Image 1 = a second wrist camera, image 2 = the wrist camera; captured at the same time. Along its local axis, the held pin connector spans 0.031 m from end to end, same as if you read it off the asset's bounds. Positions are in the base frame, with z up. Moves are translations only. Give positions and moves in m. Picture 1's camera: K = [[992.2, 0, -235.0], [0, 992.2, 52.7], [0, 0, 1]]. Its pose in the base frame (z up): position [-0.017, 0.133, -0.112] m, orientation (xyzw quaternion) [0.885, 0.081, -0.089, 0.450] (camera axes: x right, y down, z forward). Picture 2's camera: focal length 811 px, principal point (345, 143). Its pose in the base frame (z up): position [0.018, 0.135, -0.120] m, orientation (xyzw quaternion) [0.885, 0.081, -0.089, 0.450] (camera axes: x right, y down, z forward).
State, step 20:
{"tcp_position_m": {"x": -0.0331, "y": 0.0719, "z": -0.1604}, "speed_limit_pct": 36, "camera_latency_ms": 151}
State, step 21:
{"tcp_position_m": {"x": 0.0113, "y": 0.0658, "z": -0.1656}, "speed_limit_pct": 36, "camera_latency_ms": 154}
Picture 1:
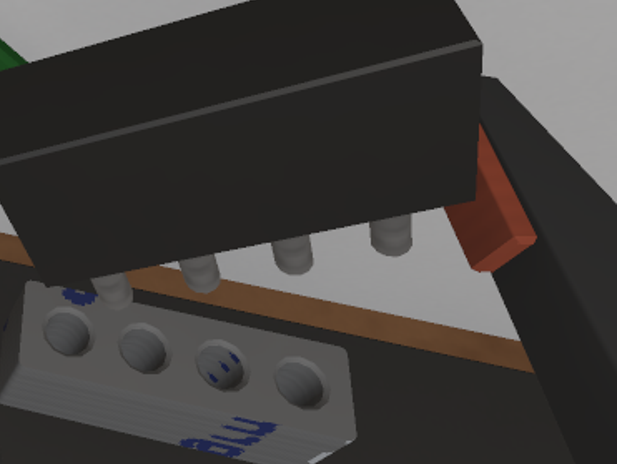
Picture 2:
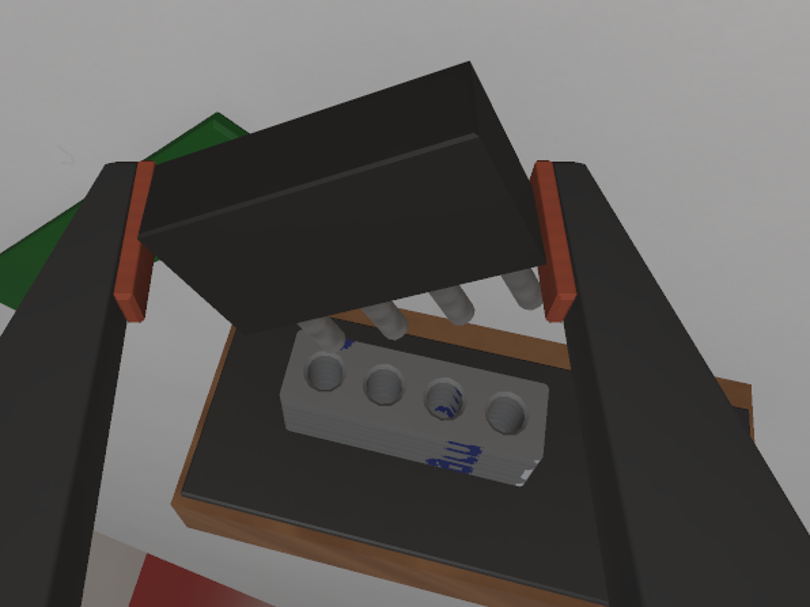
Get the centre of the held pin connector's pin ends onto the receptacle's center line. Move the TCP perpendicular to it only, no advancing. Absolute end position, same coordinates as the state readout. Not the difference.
{"x": 0.0113, "y": 0.0658, "z": -0.1636}
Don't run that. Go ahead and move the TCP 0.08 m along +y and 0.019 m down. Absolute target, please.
{"x": 0.0113, "y": 0.1458, "z": -0.1846}
